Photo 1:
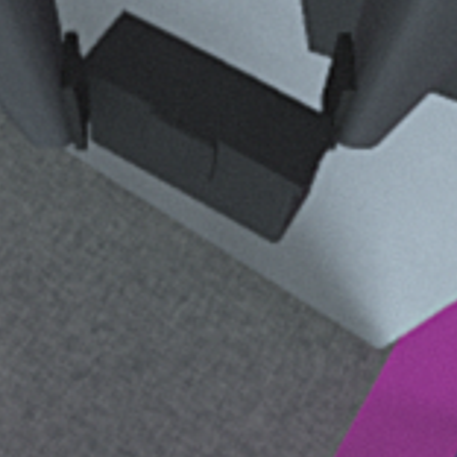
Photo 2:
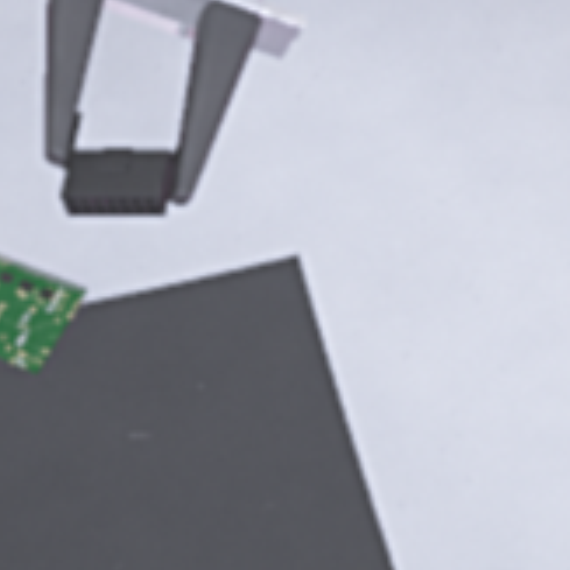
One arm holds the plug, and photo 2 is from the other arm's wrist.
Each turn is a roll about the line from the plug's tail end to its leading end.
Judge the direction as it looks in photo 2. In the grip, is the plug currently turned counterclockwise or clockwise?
Counterclockwise
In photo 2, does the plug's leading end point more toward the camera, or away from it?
Toward
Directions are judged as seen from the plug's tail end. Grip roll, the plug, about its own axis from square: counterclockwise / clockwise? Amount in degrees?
Clockwise, 31 degrees
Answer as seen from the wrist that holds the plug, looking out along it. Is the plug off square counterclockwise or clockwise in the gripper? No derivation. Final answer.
Clockwise
